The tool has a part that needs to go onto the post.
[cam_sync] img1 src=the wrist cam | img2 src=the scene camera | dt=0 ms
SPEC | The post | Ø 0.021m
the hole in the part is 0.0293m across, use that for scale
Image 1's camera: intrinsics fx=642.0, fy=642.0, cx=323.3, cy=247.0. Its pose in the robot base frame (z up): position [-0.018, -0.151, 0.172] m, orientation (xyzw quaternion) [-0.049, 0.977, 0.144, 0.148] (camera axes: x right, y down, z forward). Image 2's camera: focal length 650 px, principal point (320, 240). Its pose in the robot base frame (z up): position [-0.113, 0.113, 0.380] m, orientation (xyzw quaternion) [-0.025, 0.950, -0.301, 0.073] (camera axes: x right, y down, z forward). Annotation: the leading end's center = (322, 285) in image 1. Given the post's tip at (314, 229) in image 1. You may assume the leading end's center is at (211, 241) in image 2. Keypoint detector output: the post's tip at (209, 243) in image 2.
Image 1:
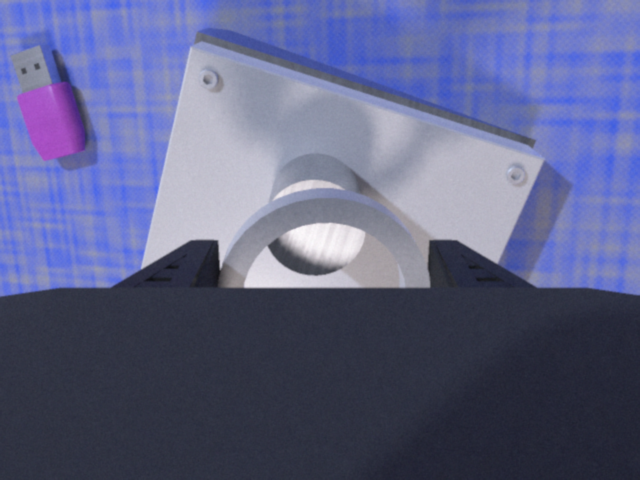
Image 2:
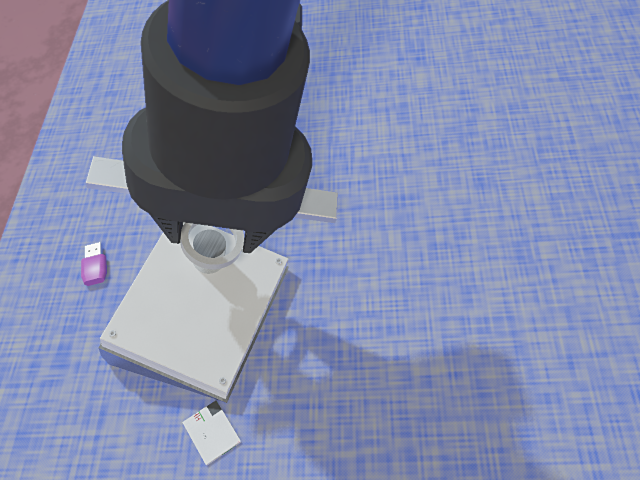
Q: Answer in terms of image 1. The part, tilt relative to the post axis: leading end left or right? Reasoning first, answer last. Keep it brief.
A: Leading end at (322, 285)
10 mm back along its center line: (326, 309)
If it were straight, that would be at (322, 310)
The difference has a component of 3.5 px right
At about 5.75 px/mm, that's 3.5 / 5.75 = 0.6 mm
Its tail end leans asin(0.6 / 10) = 3° that way, so its leading end points left
=> left
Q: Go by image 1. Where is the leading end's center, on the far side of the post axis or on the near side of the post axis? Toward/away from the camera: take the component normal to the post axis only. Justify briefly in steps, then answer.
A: Image 1: leading end at (322, 285), post at (314, 229)
Image 2: leading end at (211, 241), post at (209, 243)
Let g be the gap along the axis, d the offset away from image 1's camera, and s the offset to the right in image 1
s ≈ 1.8 mm
In image 1 it looks 10.6 mm out along the axis: 0.35 g + 0.94 d - 0.02 s = 10.6
In image 2 it looks 1.3 mm out along the axis: 0.47 g - 0.88 d - 0.09 s = 1.3
Solving: g = 14.3 mm, d = 6.0 mm
=> far side
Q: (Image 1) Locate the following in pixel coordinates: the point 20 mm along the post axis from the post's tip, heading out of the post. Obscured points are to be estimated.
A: (312, 268)
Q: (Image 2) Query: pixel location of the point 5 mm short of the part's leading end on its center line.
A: (212, 237)
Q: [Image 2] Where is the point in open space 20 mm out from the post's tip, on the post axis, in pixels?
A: (210, 228)
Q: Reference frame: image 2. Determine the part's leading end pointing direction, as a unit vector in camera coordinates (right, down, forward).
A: [-0.24, 0.49, 0.84]
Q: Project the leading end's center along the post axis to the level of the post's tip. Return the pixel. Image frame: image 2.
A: (211, 252)
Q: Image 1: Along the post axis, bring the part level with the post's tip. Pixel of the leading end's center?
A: (322, 256)
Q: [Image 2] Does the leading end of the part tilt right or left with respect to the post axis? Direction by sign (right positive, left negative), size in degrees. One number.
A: -4
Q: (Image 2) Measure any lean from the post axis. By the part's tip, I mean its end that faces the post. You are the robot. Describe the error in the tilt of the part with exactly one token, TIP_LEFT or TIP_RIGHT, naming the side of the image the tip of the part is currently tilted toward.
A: TIP_LEFT
